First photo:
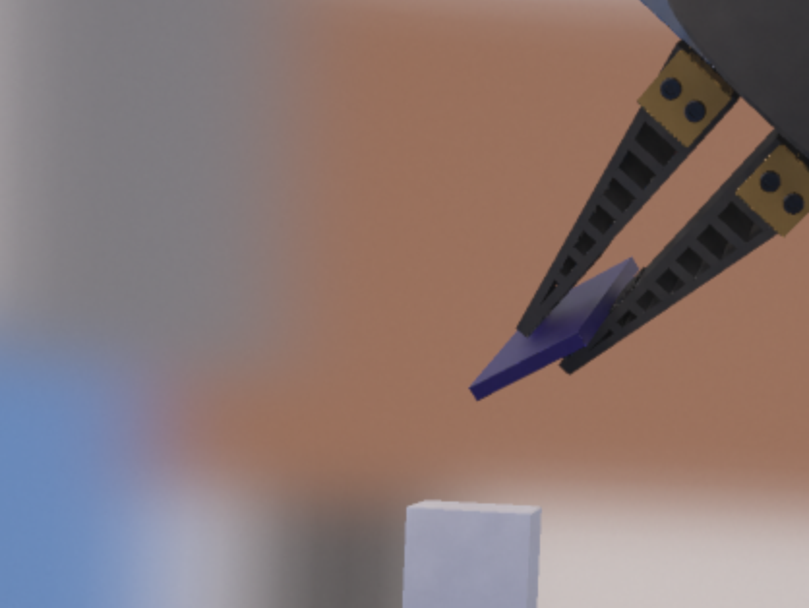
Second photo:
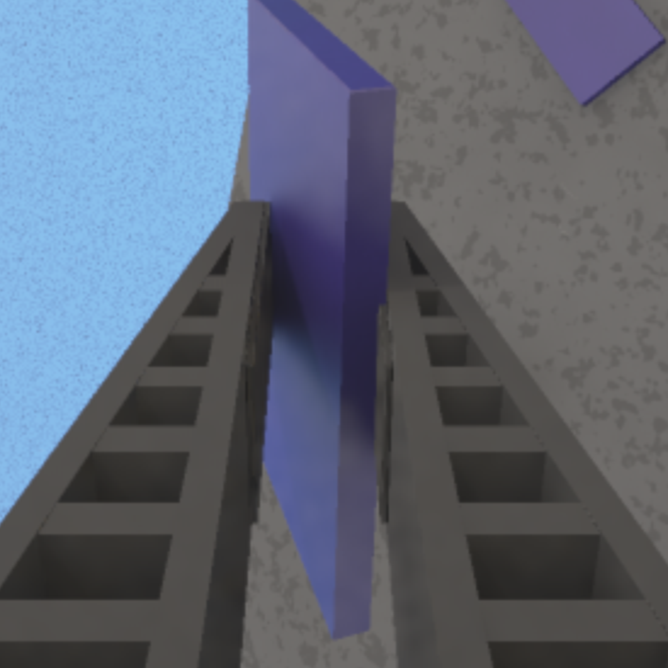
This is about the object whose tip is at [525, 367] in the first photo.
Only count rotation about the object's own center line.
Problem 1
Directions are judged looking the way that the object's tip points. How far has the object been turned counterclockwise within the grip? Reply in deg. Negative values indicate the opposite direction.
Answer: 18.2
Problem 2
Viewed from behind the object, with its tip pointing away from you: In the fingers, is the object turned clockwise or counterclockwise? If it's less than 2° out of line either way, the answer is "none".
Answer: counterclockwise
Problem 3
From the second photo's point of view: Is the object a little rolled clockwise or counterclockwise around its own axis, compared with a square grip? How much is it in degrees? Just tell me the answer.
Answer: 18.2° counterclockwise
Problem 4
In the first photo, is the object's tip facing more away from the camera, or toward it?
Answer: toward
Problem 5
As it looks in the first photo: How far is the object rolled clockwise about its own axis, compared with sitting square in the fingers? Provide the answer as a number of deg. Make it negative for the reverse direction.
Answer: 18.2
